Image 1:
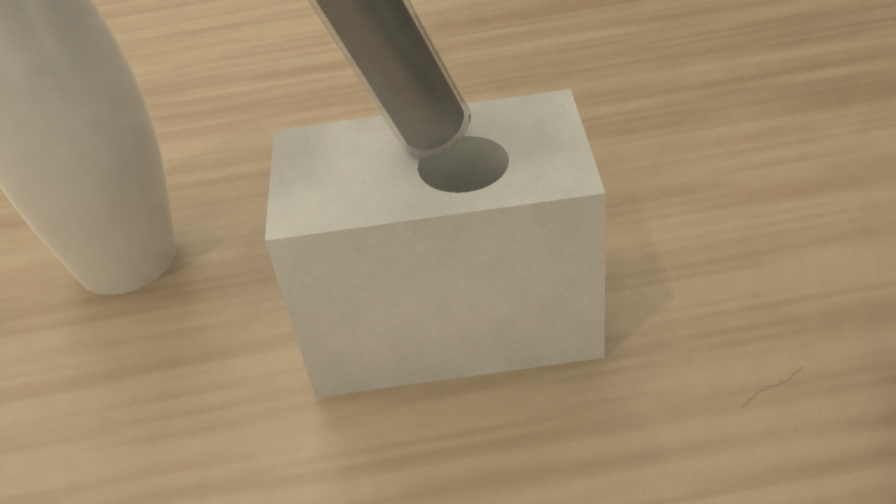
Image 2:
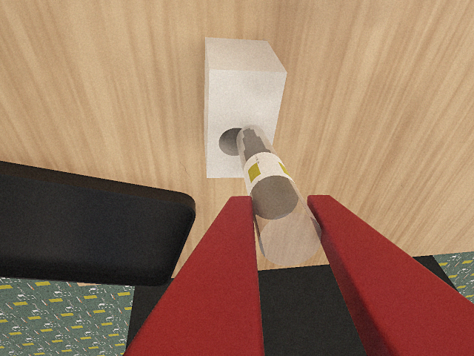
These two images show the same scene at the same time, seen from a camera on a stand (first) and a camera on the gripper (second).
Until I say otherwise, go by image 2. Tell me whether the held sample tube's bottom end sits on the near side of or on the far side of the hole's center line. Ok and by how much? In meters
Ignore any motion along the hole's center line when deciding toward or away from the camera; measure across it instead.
0.0020 m to the near side

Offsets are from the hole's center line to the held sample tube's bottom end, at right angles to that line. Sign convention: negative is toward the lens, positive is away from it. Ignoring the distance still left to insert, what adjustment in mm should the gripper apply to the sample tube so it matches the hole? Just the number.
2.0

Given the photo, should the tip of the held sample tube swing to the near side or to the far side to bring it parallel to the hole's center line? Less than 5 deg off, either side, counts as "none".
near side

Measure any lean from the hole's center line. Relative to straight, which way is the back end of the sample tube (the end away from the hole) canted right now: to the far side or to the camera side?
Camera side
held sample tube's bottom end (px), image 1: x=437, y=130
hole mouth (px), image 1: x=463, y=163
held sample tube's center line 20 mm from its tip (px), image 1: x=396, y=61
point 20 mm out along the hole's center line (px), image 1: x=453, y=82
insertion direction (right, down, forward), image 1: [0.11, 0.73, 0.68]
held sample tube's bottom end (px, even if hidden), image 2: x=251, y=139
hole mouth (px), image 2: x=235, y=142
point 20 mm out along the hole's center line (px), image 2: x=240, y=164
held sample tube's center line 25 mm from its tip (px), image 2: x=256, y=154
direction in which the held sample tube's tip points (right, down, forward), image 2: [-0.07, -0.40, 0.92]
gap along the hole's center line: 0.0037 m
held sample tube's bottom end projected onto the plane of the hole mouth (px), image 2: x=250, y=135
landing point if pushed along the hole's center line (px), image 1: x=439, y=144
